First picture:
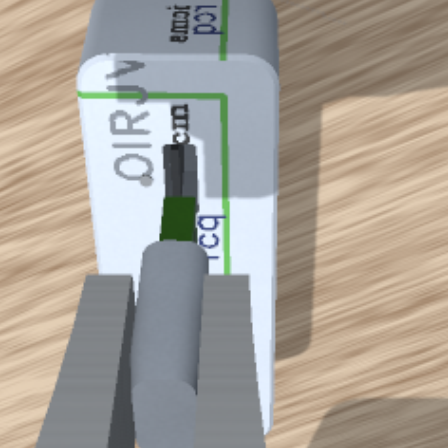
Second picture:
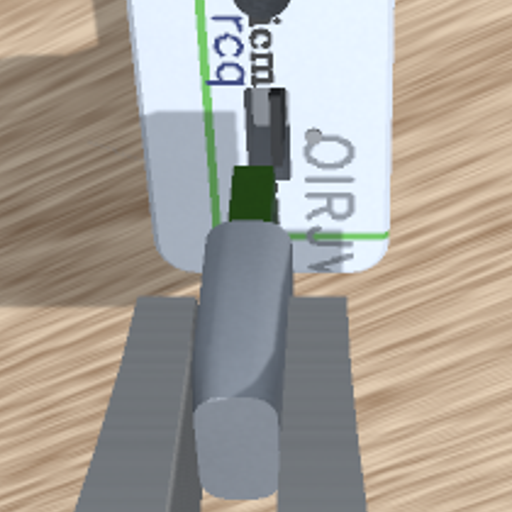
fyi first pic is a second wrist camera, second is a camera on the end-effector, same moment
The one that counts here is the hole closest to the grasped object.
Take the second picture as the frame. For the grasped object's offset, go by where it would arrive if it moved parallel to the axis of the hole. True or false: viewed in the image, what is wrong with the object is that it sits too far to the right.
False

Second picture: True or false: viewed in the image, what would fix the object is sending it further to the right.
True

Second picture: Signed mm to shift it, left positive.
-0.6 mm

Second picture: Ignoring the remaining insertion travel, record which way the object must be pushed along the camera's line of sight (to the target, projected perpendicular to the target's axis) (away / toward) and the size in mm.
Toward, 0.9 mm
